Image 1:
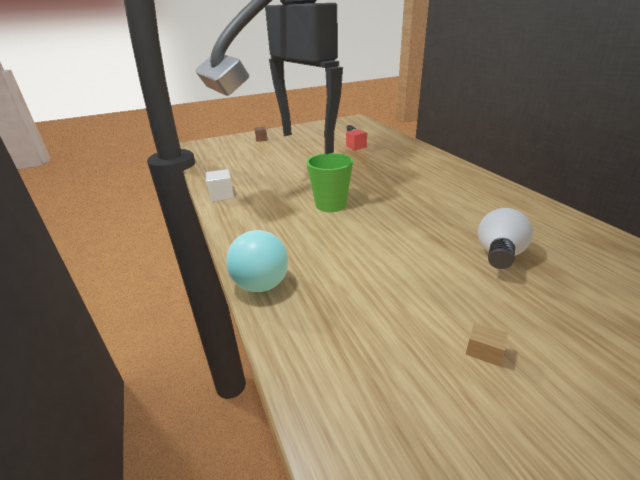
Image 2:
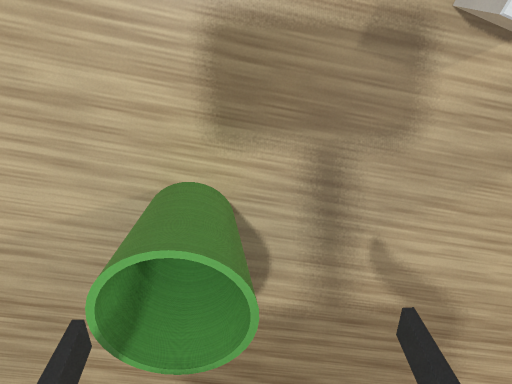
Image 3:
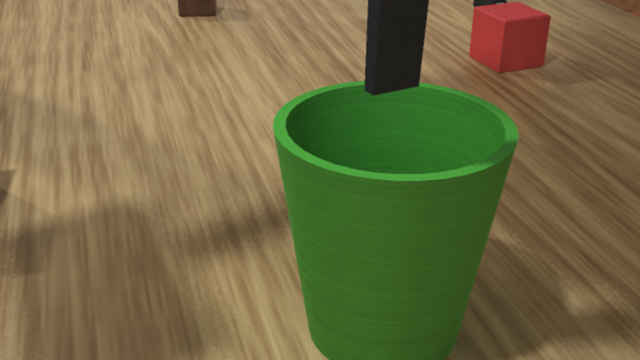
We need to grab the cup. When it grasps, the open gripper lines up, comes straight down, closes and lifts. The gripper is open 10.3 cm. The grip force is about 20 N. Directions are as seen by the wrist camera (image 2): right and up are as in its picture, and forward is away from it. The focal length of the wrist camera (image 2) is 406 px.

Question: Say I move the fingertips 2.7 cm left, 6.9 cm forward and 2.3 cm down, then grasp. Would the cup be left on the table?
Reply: Yes.
